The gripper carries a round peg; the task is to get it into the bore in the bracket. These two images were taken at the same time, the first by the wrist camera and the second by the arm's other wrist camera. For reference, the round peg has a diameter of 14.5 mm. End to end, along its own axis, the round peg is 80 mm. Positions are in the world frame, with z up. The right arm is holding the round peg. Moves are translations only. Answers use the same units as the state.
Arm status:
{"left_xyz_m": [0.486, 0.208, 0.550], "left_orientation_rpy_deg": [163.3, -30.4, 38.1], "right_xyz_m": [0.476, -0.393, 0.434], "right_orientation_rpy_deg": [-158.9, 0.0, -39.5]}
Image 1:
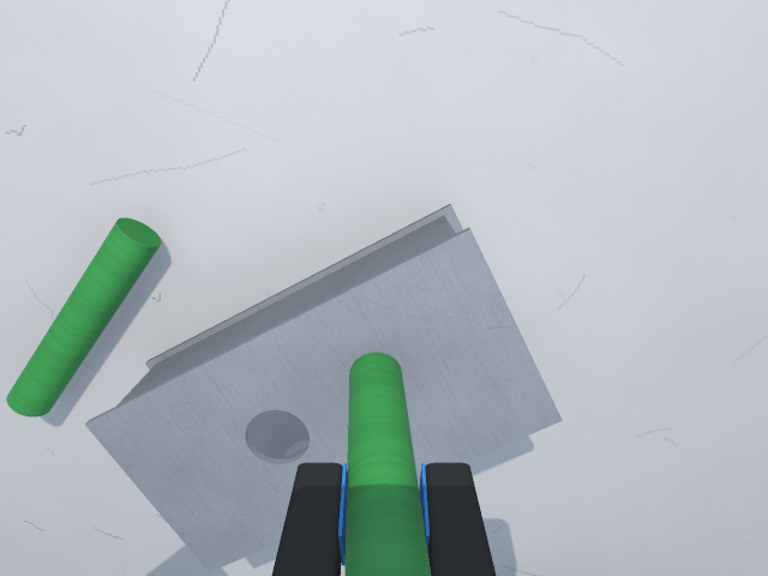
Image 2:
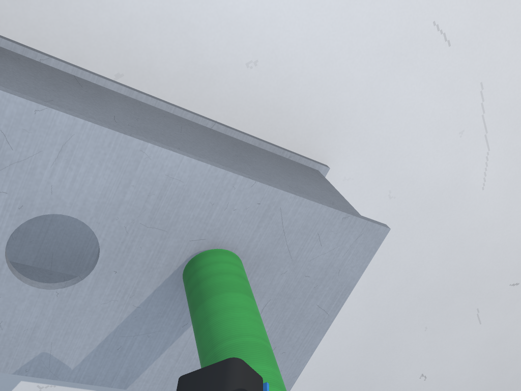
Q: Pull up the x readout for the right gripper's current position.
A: 0.476

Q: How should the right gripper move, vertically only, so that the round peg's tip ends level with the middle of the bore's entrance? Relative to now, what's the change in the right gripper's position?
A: [0.000, 0.000, -0.001]

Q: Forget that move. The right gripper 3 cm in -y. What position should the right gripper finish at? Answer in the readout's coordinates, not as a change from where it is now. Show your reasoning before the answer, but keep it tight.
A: Now at [0.476, -0.393, 0.434]
Move by [0.000, -0.030, 0.000]
x: 0.476 + 0.000 = 0.476
y: -0.393 - 0.030 = -0.423
z: 0.434 + 0.000 = 0.434
=> [0.476, -0.423, 0.434]
